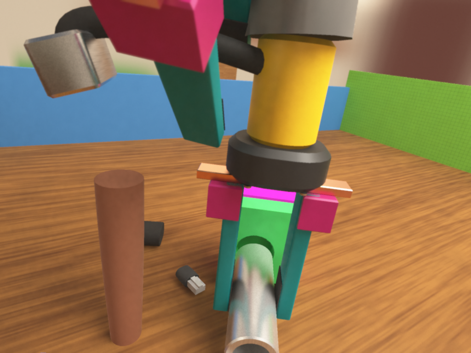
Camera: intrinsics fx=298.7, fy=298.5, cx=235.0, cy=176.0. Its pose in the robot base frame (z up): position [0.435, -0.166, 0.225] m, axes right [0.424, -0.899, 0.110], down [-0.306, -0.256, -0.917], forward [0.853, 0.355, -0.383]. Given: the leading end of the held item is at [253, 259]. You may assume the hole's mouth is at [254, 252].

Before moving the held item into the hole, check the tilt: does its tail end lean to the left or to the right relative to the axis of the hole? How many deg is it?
0°

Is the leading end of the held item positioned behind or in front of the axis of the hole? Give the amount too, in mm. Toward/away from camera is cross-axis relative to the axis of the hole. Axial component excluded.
Behind, 2.8 mm

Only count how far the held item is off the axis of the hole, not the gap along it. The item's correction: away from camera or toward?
Toward the camera.

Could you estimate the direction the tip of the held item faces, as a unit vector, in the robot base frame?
[0.93, 0.36, 0.00]

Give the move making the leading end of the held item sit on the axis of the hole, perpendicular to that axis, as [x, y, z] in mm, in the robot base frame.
[0.0, -0.1, 2.9]

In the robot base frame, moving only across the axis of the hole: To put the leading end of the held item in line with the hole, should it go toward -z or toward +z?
+z

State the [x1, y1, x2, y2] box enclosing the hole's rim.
[235, 236, 273, 267]

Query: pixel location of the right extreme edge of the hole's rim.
[273, 253]

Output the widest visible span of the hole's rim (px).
37 px

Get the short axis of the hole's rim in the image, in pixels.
31 px

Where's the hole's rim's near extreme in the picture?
[254, 236]

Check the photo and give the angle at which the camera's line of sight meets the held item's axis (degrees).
38°

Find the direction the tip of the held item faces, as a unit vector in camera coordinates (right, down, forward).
[0.07, -0.38, 0.92]

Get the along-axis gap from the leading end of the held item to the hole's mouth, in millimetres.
6.9 mm

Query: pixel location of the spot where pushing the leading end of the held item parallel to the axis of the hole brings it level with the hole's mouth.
[253, 254]
